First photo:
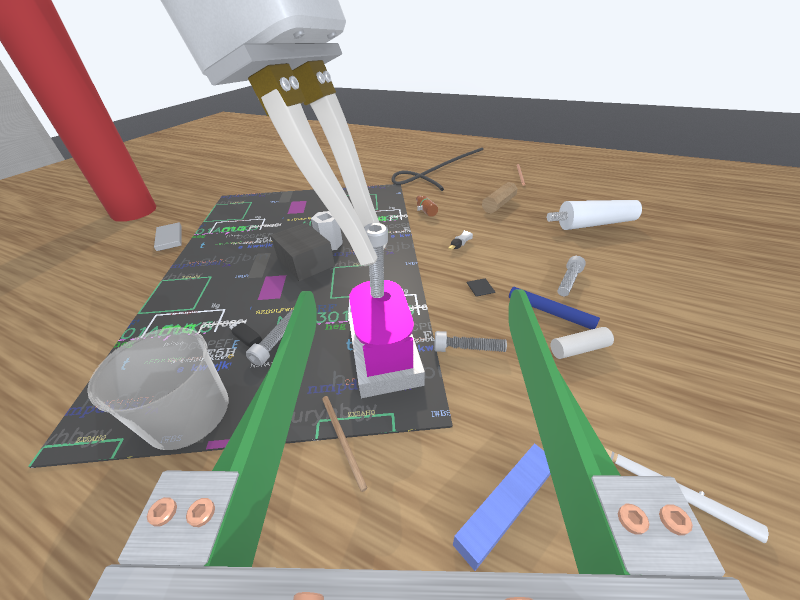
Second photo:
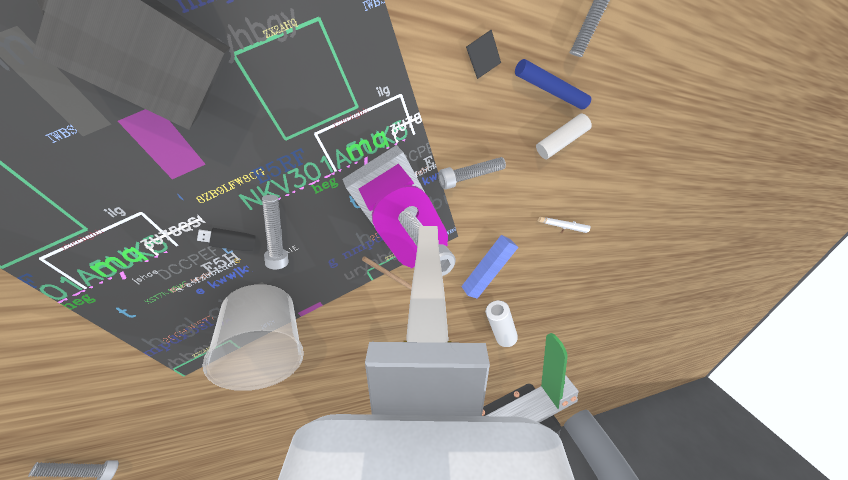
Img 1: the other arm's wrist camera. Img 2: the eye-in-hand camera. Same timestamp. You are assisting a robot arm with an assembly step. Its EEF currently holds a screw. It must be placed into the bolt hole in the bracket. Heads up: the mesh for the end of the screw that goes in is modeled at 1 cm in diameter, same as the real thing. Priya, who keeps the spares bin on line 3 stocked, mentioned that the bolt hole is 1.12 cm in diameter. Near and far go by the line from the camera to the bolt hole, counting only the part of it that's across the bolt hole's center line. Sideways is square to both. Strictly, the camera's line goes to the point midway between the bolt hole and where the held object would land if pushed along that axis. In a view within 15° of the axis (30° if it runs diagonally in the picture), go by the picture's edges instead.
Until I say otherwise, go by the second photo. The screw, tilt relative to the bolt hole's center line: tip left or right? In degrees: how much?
3° left

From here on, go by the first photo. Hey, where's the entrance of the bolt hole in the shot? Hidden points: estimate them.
[383, 296]

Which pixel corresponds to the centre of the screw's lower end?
[377, 293]

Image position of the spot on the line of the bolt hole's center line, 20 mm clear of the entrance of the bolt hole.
[381, 274]

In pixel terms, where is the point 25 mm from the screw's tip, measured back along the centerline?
[376, 265]

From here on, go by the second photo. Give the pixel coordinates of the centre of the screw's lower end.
[405, 216]

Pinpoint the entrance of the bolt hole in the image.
[410, 213]

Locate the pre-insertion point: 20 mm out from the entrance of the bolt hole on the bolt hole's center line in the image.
[421, 230]

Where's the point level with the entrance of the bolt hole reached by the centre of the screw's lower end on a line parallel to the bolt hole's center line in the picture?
[404, 215]

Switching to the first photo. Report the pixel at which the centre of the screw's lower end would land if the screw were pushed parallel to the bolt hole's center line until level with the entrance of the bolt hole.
[377, 295]
